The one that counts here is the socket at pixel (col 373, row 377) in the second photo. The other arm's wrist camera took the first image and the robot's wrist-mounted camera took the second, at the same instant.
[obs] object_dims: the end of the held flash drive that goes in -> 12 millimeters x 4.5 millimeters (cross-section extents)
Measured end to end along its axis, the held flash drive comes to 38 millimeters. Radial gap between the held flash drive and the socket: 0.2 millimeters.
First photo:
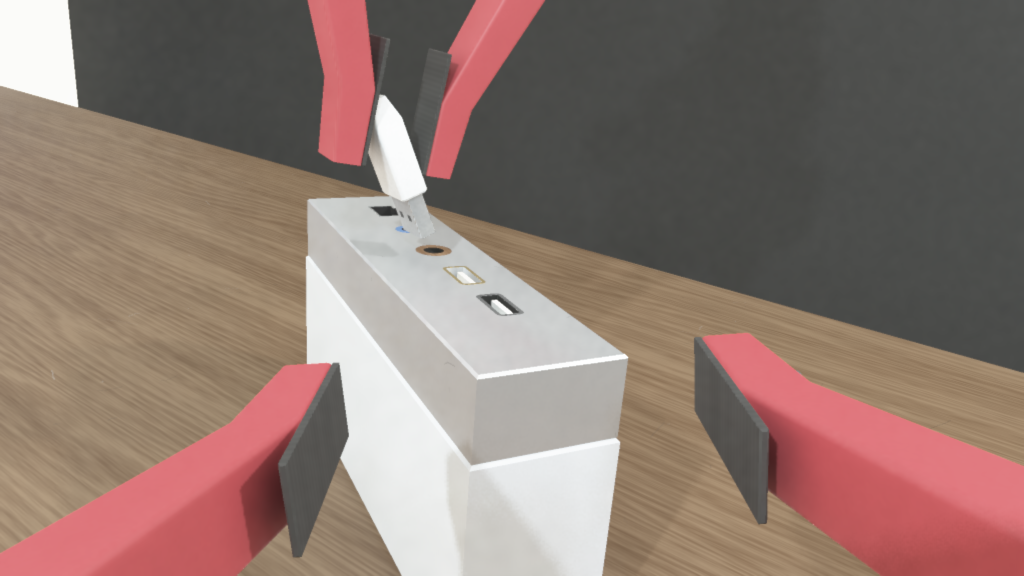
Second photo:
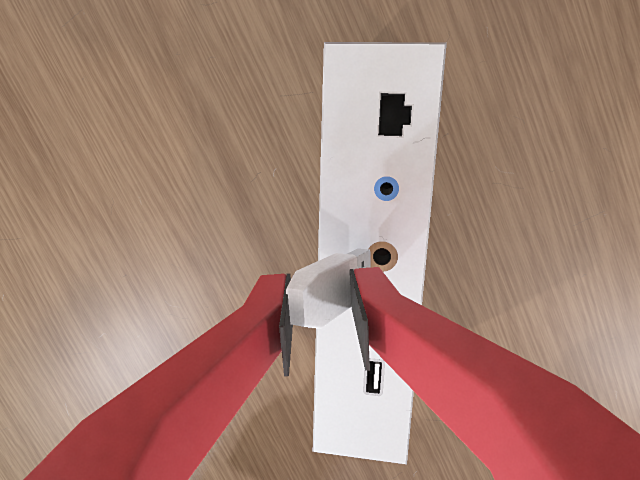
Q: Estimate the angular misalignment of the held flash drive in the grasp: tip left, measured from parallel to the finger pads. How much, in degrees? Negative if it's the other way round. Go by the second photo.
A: -32
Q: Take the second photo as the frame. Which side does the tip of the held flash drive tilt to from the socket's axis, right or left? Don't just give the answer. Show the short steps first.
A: Tip at [364, 267]
30 mm back along its center line: [313, 296]
If it were straight, that would be at [357, 306]
The difference has a component of 44.7 px left
At about 4.01 px/mm, that's 44.7 / 4.01 = 11.1 mm
Its rear end leans asin(11.1 / 30) = 22° that way, so its tip points right
=> right
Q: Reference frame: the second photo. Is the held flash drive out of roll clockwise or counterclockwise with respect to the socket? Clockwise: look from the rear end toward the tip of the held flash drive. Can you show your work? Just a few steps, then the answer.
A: Across its tip, its midline runs from [363, 248] to [364, 286]
Matched to the socket, that would run from [365, 248] to [363, 285]
So it's rolled about 5° counterclockwise
=> counterclockwise
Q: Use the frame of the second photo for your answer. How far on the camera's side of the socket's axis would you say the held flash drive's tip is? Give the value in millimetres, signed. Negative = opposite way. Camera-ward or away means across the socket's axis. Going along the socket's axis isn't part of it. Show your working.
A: The second photo: tip at [364, 267], socket at [373, 377]
The first photo: tip at [419, 231], socket at [499, 304]
Let g be the gap along the axis, d the offset away from the second photo's camera, and s the offset to the right in the second photo
s ≈ -7.0 mm
In the second photo it looks -32.1 mm out along the axis: 0.53 g + 0.85 d + 0.03 s = -32.1
In the first photo it looks 18.4 mm out along the axis: 0.94 g - 0.32 d + 0.14 s = 18.4
Solving: g = 6.5 mm, d = -41.6 mm
=> 41.6
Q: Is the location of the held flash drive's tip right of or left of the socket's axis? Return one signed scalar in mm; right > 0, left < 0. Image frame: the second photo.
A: -7.0
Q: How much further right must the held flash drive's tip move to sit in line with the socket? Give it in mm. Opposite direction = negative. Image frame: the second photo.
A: 7.0
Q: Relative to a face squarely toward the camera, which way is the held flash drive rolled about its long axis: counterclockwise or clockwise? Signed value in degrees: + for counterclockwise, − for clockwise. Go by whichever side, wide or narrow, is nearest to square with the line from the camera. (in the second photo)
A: -32
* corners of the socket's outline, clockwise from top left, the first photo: [479, 296], [497, 294], [520, 312], [501, 314]
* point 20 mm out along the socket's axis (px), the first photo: [505, 223]
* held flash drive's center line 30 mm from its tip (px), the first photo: [382, 128]
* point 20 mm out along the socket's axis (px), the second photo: [371, 413]
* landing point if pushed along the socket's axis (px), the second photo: [365, 261]
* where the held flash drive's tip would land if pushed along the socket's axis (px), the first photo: [418, 253]
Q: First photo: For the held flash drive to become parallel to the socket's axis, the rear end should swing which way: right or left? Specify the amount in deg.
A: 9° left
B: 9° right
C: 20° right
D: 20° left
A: C
